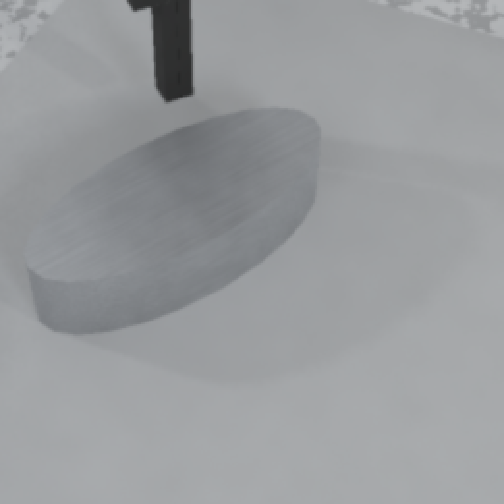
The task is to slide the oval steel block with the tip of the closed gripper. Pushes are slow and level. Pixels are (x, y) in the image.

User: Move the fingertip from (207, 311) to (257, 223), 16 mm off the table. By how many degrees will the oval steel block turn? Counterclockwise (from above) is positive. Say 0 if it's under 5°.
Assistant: 12
